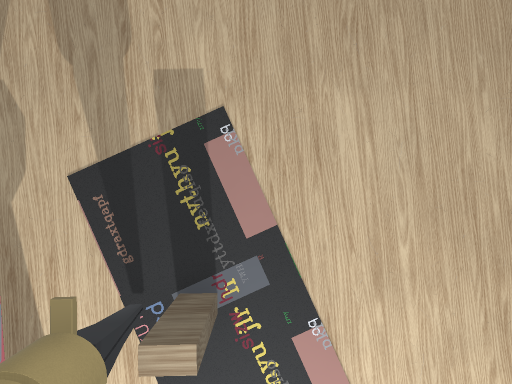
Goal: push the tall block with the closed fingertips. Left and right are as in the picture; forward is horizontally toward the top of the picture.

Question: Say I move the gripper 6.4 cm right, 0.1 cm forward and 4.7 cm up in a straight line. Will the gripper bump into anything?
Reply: Yes
